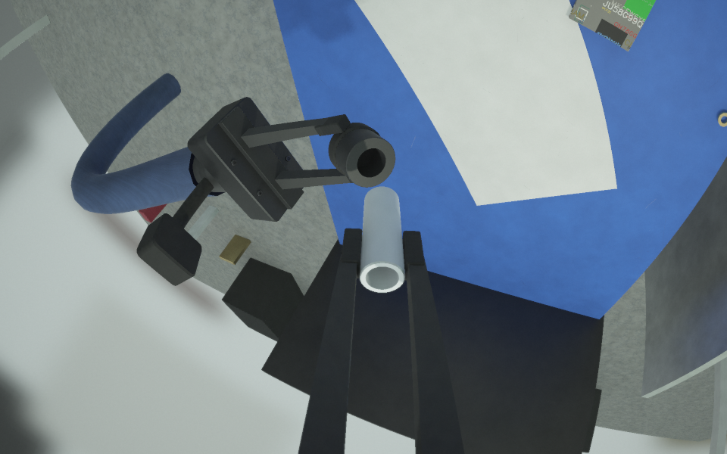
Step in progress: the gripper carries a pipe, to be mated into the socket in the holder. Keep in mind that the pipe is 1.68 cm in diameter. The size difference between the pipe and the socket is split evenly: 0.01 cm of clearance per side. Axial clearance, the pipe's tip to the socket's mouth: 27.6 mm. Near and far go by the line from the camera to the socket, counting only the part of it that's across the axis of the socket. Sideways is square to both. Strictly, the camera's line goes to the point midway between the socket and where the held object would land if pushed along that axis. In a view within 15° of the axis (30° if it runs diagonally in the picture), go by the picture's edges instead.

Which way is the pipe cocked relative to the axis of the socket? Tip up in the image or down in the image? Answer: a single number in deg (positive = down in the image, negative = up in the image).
-22
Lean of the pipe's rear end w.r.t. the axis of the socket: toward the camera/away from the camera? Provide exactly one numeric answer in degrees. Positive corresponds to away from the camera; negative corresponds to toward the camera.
-13
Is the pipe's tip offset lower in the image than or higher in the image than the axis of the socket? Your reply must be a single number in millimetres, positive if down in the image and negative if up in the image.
10.9
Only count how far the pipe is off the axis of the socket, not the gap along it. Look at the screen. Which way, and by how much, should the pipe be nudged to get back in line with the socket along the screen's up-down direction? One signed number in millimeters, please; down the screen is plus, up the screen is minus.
-10.9 mm
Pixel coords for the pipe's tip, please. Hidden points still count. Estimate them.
(381, 201)
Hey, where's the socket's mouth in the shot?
(371, 163)
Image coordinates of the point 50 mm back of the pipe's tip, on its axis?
(382, 276)
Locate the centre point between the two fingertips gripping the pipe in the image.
(382, 238)
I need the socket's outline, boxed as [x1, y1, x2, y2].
[357, 148, 385, 177]
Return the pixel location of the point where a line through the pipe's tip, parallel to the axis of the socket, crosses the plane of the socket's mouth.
(360, 179)
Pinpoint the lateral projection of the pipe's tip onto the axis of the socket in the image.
(394, 182)
